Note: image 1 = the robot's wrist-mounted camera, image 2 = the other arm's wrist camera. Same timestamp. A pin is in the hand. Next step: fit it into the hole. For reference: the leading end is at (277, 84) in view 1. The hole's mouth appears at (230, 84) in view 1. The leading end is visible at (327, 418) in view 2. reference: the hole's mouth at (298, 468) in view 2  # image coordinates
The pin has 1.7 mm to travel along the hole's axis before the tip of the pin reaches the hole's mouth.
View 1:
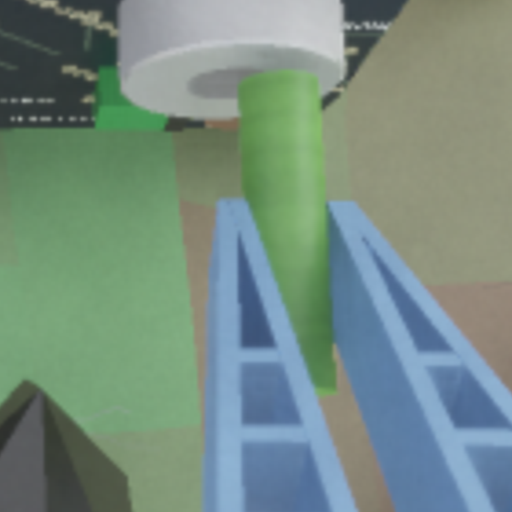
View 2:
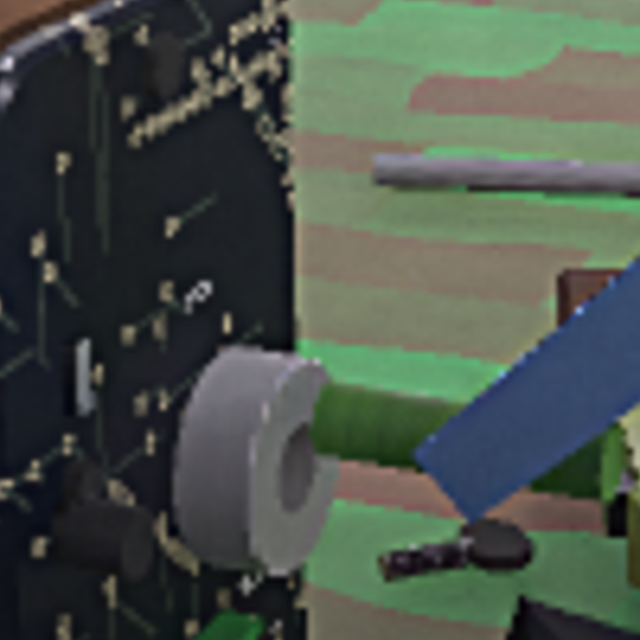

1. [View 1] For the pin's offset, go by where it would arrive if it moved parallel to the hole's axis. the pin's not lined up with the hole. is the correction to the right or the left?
to the left
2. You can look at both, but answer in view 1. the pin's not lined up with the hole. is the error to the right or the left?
to the right
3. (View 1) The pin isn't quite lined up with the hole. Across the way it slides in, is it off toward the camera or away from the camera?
toward
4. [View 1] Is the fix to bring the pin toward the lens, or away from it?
Away from the lens, 4 mm.
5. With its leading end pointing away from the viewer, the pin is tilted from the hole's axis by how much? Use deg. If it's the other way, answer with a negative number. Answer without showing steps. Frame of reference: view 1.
0
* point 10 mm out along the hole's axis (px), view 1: (235, 175)
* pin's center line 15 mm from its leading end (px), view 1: (285, 227)
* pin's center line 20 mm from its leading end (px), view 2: (505, 447)
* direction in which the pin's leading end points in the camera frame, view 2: [-0.96, -0.09, 0.25]
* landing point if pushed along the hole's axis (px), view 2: (312, 415)
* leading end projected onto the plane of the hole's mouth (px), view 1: (277, 68)
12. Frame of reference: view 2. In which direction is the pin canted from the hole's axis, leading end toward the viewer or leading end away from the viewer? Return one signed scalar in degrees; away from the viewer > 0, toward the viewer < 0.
0
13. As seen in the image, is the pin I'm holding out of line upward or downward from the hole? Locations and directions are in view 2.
upward
